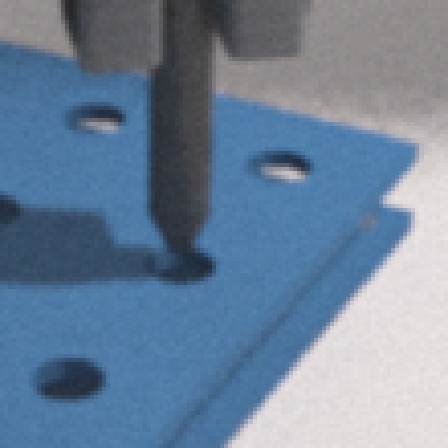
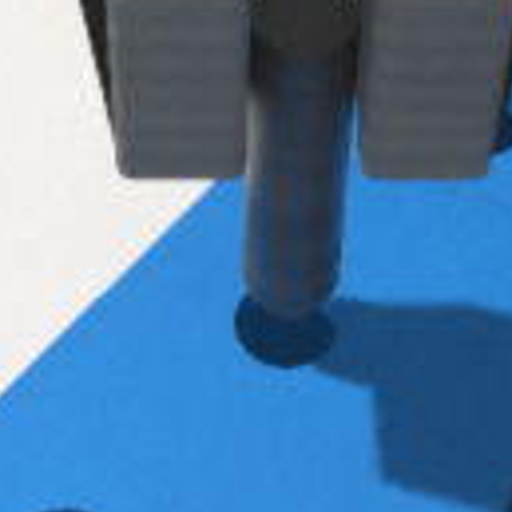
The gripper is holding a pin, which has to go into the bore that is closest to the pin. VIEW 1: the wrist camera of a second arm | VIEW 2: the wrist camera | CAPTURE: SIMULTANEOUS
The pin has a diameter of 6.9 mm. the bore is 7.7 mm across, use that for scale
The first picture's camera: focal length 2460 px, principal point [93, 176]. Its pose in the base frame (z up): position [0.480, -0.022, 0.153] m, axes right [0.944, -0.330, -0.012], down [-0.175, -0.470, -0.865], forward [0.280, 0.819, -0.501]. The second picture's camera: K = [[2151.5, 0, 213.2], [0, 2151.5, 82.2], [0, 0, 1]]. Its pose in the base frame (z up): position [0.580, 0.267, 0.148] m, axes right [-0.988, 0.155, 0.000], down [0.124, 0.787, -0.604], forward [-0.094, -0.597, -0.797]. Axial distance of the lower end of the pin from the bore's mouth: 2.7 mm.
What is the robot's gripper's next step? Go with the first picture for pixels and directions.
It's lined up and straight, so slide it straight in.
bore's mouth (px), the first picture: [180, 265]
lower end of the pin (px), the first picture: [179, 244]
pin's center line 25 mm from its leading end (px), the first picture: [181, 36]
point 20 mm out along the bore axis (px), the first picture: [181, 101]
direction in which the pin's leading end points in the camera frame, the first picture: [0.01, 0.86, 0.51]
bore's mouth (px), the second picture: [286, 322]
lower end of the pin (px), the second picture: [289, 302]
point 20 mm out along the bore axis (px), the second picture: [294, 166]
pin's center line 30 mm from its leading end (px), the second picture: [302, 43]
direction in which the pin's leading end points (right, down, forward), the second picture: [0.00, 0.61, 0.79]
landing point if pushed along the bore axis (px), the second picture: [288, 321]
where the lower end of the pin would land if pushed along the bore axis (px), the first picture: [179, 266]
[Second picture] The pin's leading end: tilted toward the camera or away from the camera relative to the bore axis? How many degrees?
toward, 0.5°
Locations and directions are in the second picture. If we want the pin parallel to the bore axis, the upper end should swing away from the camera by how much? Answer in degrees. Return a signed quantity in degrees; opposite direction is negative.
-0.5
